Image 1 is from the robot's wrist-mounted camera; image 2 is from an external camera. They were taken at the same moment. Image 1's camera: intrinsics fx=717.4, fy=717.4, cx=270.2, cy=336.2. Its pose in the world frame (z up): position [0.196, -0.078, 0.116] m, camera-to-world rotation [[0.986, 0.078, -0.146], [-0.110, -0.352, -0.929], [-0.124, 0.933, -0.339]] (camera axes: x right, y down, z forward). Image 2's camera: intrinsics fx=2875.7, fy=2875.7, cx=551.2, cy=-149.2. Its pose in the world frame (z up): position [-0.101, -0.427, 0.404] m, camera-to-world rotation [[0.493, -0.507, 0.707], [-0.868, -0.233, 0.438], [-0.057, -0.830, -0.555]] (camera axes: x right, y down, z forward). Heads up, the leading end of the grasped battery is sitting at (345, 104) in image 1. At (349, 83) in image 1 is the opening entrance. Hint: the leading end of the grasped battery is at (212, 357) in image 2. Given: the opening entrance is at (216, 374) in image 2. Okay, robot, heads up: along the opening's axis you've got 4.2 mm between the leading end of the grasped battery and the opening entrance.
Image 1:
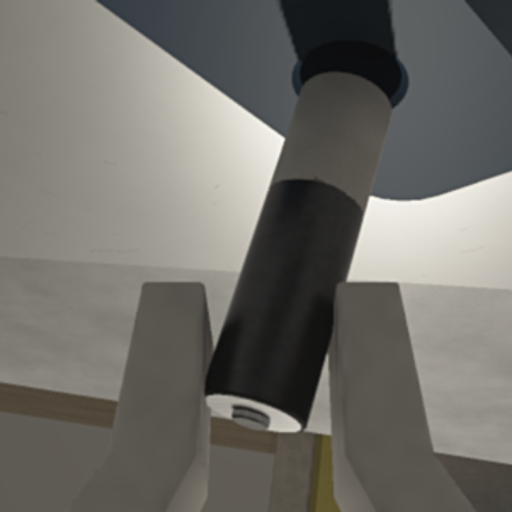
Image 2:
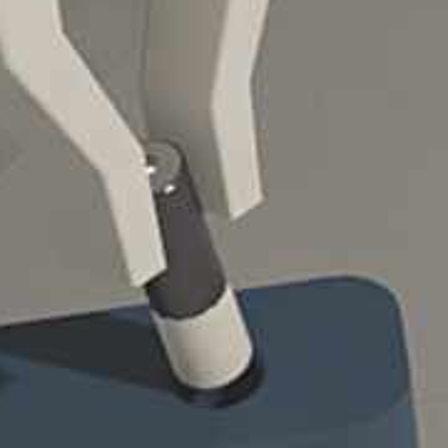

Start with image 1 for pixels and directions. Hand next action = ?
Swing the grasped battery's rear end 9 degrees right, pivoting on its tip. Then push it straight in.
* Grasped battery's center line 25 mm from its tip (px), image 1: (303, 246)
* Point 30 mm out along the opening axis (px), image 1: (330, 258)
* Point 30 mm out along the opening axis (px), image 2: (196, 249)
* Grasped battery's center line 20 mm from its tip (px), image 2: (186, 285)
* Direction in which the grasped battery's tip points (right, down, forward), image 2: [0.16, 0.75, 0.64]
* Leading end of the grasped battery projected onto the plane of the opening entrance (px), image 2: (215, 374)
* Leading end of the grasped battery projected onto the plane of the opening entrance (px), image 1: (348, 82)

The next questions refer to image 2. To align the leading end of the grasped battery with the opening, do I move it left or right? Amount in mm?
0.3 mm right

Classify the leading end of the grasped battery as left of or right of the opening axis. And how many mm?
0.3 mm left

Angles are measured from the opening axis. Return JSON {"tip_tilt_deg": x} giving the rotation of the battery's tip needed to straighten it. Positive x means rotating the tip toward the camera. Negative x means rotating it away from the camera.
{"tip_tilt_deg": 5}

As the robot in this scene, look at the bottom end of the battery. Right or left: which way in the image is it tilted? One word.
right
